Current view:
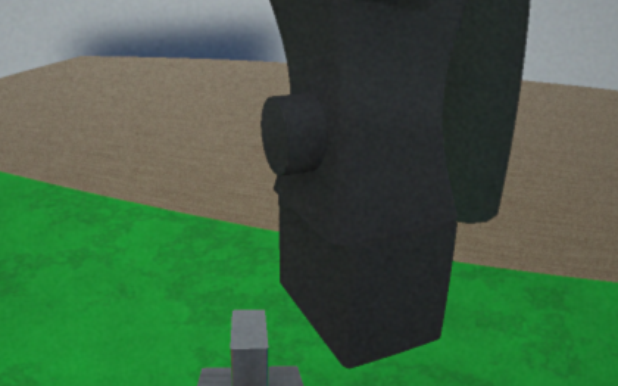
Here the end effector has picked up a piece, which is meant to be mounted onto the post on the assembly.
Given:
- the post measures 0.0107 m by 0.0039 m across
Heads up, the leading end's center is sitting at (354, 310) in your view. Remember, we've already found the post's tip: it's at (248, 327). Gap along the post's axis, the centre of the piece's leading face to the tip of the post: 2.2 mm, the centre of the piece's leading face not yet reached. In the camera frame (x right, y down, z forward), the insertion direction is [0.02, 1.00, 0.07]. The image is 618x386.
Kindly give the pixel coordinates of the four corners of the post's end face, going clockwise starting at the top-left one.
(232, 310), (264, 309), (268, 348), (230, 349)
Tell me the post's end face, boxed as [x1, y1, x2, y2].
[230, 309, 268, 349]
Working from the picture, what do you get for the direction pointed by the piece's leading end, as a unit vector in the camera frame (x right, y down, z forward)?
[0.04, 0.96, 0.27]
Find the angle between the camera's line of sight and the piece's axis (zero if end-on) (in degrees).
56
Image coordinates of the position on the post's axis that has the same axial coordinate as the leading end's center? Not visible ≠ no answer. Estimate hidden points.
(248, 310)
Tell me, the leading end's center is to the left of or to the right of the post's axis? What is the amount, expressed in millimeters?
11.7 mm right
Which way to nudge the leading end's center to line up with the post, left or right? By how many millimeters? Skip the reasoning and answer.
11.7 mm left
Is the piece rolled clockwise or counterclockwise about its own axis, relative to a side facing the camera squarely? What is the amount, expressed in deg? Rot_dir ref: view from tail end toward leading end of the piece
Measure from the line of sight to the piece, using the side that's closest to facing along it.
30° counterclockwise
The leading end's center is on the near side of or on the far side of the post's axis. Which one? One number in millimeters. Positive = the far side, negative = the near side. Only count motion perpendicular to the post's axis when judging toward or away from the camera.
0.0
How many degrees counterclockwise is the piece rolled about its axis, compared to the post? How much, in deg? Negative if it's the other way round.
17
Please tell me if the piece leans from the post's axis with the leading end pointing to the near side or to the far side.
far side
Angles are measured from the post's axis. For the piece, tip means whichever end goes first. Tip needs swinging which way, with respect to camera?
Toward the camera.
